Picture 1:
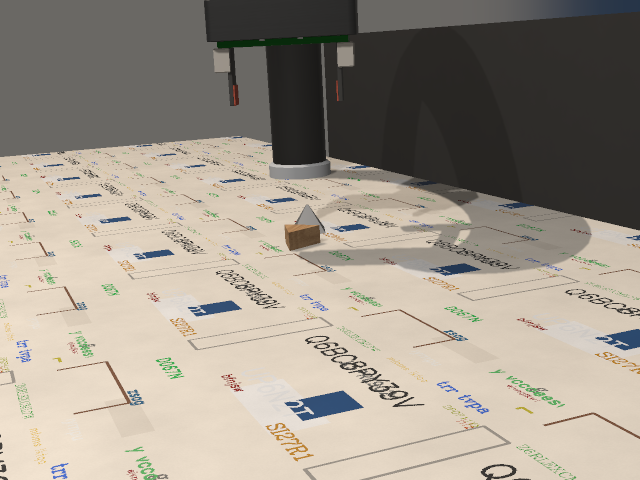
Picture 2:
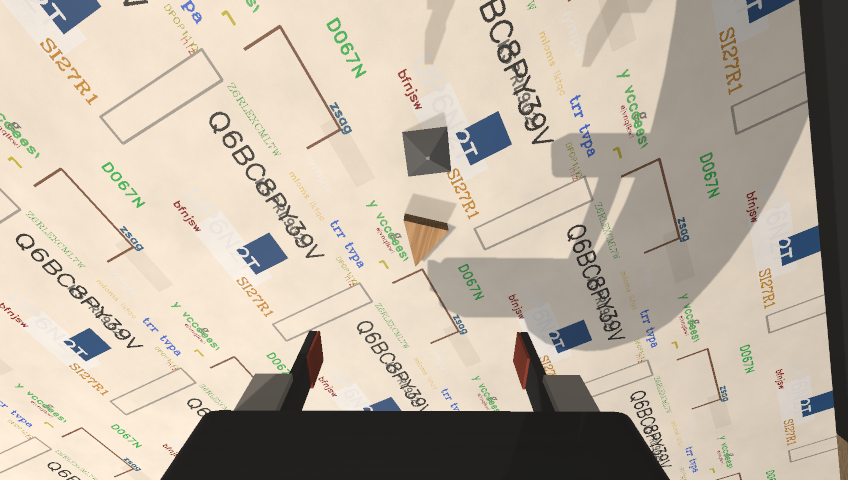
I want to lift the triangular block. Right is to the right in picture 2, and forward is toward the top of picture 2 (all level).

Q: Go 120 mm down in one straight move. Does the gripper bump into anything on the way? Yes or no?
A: No
